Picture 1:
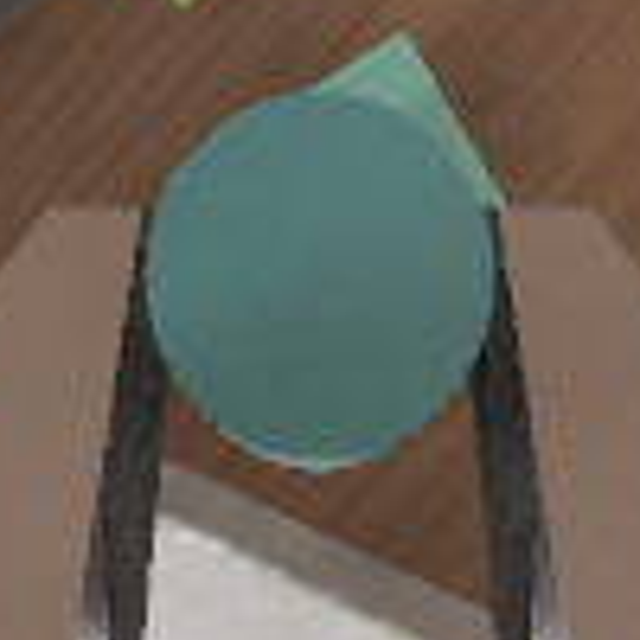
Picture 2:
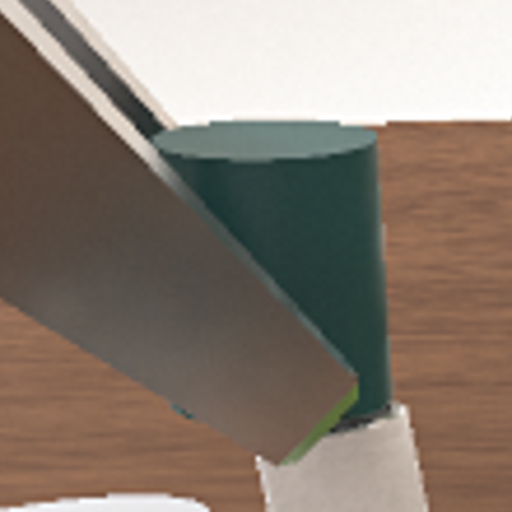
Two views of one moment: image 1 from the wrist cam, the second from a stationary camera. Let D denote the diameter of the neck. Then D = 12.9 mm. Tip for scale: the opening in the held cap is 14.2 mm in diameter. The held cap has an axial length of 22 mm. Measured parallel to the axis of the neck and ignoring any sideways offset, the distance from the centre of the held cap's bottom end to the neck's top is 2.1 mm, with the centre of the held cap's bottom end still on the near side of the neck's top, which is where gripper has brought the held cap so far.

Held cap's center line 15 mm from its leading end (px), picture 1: [320, 284]
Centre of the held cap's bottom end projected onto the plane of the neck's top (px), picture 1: [321, 307]
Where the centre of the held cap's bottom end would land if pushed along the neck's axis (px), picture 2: [287, 427]
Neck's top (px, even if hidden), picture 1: [317, 249]
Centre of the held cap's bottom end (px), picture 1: [320, 309]
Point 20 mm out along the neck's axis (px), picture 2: [278, 186]
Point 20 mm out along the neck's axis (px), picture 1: [300, 258]
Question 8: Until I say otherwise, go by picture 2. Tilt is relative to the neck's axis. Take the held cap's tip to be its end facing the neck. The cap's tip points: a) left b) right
a
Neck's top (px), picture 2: [328, 419]
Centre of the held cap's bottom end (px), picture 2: [282, 403]
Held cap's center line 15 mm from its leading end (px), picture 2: [270, 227]
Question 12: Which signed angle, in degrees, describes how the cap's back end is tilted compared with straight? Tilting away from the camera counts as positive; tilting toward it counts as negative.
-3°
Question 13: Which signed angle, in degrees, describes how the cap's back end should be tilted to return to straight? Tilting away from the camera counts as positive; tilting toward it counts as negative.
+3°
